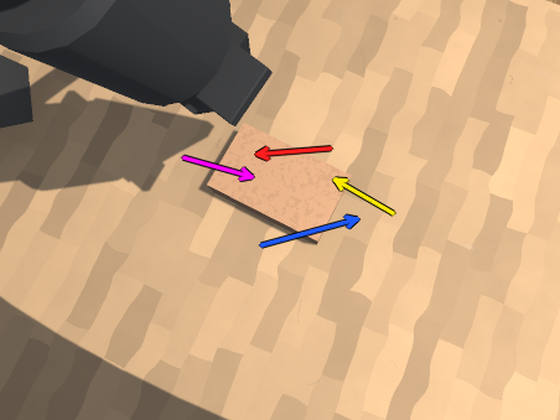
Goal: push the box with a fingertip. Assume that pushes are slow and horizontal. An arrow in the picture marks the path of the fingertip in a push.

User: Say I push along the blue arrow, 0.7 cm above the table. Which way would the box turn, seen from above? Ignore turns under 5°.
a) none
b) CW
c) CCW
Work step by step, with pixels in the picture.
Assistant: The push goes from (261, 245) to (356, 219).
In the picture, it goes mostly right.
The center of mass is at (280, 184).
The push's line passes below the center of mass.
Pushing right, below the center of mass, turns it counterclockwise.
Answer: c
